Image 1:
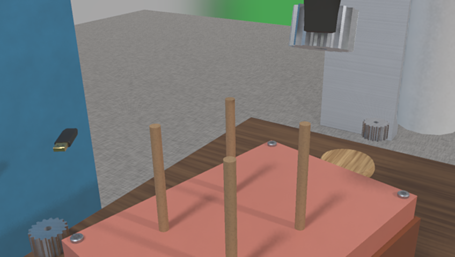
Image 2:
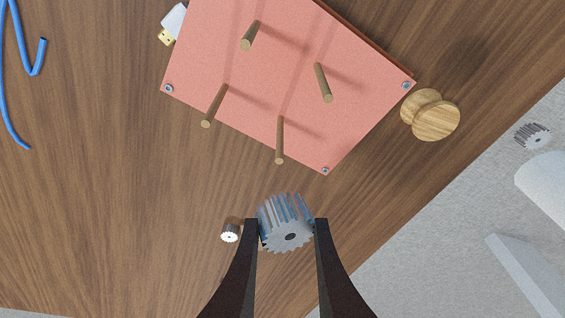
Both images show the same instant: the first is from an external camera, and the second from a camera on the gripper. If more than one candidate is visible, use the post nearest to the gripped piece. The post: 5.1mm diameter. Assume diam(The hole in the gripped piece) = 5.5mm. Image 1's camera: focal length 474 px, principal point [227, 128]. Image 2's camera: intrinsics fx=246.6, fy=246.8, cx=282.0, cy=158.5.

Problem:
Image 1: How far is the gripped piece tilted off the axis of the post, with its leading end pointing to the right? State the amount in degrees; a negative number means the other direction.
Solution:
-4
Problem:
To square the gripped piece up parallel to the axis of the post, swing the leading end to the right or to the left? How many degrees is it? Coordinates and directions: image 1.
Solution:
4° right
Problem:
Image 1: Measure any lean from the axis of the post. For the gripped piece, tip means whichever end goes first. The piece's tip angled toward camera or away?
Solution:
toward
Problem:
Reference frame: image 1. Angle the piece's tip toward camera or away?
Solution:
away
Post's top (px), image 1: [305, 123]
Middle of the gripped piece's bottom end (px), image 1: [320, 48]
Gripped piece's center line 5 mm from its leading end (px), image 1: [322, 36]
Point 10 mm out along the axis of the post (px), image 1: [306, 102]
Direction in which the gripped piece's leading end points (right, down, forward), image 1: [-0.10, 0.99, 0.12]
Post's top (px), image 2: [279, 161]
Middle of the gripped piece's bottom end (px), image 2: [279, 209]
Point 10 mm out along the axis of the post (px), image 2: [278, 171]
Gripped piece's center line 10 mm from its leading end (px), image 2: [285, 225]
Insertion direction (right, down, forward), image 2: [0.01, -0.60, 0.80]
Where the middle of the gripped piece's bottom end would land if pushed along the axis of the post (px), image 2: [280, 167]
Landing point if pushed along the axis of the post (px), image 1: [316, 123]
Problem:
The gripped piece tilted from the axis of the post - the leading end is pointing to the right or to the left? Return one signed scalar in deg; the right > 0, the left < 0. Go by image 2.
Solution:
-18
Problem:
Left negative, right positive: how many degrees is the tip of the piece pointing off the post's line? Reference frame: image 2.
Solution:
-18°
